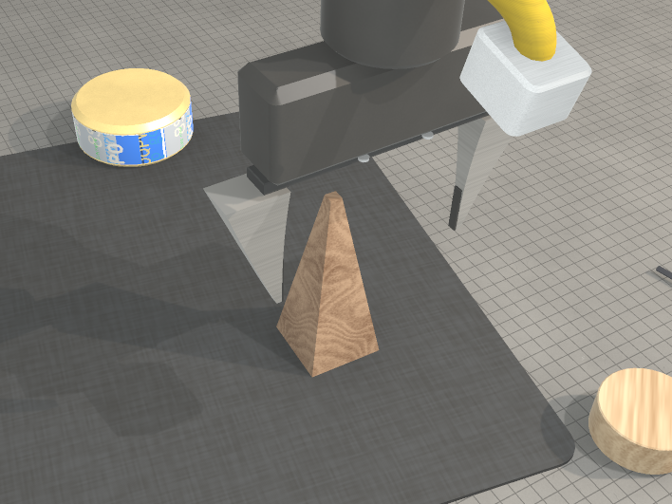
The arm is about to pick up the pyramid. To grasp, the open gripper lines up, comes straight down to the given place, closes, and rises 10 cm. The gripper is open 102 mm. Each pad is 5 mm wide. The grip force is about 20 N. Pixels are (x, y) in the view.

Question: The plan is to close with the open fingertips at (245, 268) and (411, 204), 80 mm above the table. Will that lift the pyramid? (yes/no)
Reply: yes
